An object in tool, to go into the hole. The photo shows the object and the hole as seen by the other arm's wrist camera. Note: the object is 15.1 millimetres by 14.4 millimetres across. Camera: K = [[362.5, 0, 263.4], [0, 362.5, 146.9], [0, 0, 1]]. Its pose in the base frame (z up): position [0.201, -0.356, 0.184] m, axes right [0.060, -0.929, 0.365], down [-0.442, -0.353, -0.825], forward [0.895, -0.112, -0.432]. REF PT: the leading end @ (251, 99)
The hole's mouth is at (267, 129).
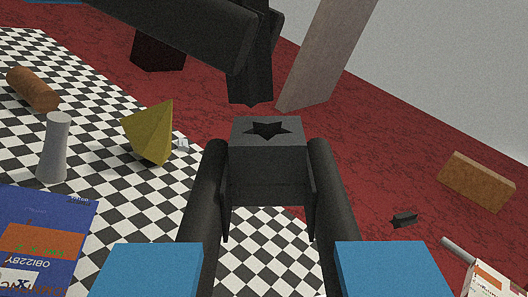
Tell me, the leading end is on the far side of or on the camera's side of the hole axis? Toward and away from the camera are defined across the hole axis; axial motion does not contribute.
Far side
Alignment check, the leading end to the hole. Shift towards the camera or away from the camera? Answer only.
Towards
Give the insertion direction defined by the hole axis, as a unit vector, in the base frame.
[0.00, -0.38, -0.93]
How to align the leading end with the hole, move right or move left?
Right
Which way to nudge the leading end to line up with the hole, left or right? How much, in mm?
Right, 5 mm
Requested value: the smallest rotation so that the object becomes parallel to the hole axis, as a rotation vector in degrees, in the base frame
[2, 3, -1]
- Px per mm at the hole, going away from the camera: 1.1
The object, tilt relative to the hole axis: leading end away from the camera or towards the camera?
Away
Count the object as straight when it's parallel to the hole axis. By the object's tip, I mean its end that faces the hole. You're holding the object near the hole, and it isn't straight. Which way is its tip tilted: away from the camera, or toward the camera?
away
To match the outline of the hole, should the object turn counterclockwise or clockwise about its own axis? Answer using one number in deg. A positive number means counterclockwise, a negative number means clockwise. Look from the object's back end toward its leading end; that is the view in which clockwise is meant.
-1
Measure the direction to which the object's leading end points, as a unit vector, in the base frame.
[0.06, -0.42, -0.91]
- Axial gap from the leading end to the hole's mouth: 10 mm
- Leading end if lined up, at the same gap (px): (267, 102)
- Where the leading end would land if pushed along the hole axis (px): (252, 126)
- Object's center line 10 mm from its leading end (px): (249, 71)
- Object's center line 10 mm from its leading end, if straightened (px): (250, 70)
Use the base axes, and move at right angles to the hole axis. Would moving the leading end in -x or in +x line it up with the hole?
-x
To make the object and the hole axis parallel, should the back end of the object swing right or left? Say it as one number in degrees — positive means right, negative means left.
+3
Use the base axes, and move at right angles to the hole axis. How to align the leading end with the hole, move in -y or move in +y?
-y
